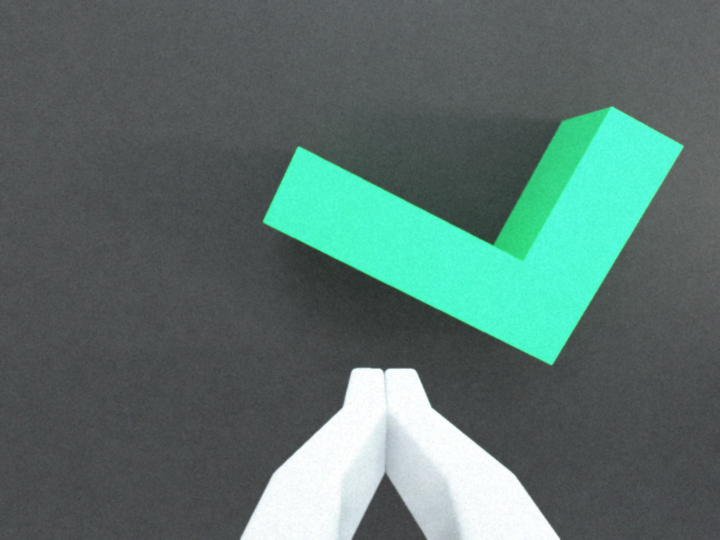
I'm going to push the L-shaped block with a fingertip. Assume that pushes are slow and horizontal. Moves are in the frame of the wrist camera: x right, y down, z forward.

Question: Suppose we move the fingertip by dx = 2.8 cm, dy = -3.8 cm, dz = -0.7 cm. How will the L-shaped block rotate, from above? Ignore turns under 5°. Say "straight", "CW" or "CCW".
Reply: CCW

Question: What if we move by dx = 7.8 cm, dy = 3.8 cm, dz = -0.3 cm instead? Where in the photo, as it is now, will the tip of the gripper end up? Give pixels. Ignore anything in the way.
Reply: (649, 534)

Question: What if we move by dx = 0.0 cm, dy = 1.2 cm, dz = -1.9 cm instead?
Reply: (386, 466)

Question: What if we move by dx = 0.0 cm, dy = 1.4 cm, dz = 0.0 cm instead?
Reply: (383, 448)

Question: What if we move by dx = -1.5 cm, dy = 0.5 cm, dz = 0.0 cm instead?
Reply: (332, 419)
